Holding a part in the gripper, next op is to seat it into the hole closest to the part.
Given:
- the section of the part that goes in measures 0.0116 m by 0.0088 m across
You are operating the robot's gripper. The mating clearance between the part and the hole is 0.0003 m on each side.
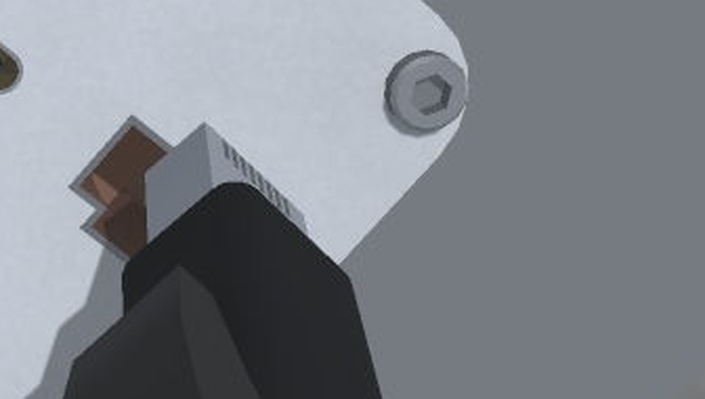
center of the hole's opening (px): (157, 196)
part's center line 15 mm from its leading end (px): (236, 280)
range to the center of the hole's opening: 15.6 cm
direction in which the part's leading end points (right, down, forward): [0.10, -0.39, 0.91]
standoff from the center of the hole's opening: 0.0099 m
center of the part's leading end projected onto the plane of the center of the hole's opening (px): (197, 154)
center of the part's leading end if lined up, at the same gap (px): (181, 236)
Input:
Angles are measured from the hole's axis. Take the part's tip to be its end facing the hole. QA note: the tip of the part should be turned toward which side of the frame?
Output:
Left
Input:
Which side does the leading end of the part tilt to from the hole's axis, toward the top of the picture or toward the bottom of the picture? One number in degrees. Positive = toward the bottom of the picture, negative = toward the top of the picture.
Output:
-6.1
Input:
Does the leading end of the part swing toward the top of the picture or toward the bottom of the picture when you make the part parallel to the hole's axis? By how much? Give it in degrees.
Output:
down, 6.1 degrees
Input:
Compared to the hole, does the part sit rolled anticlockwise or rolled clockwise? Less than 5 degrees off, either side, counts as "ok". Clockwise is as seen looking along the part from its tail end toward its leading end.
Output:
ok
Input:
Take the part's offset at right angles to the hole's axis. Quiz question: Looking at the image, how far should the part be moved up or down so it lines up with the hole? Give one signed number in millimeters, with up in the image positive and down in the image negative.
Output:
-3.8 mm
